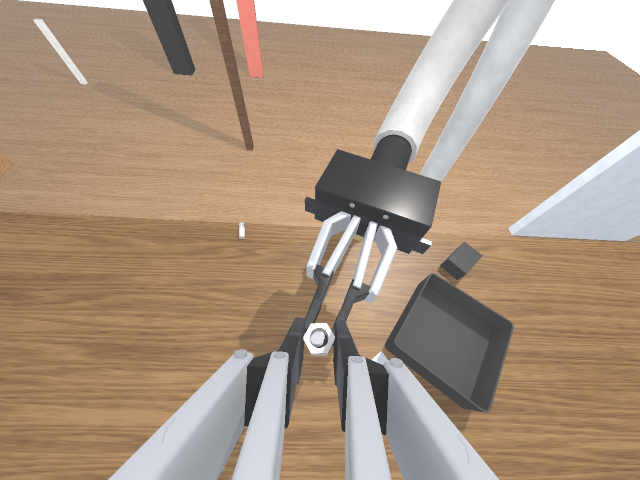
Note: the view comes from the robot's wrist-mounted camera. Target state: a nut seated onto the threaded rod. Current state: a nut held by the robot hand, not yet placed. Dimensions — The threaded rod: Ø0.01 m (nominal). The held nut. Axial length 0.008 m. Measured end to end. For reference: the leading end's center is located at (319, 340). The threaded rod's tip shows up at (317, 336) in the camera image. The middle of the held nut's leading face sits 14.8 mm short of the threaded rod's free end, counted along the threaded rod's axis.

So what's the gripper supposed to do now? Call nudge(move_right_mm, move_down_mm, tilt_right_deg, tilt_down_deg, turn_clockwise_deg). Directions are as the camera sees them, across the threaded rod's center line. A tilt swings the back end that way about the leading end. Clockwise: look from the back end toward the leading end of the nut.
nudge(-1.3, -3.4, 1, 7, 0)
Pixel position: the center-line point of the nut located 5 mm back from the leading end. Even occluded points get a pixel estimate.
(319, 338)
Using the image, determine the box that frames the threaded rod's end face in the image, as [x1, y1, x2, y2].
[310, 329, 324, 344]
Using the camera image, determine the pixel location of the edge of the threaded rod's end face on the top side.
(317, 329)
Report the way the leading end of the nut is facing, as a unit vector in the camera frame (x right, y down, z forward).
[0.00, 0.56, 0.83]
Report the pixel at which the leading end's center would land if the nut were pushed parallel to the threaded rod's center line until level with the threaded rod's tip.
(319, 342)
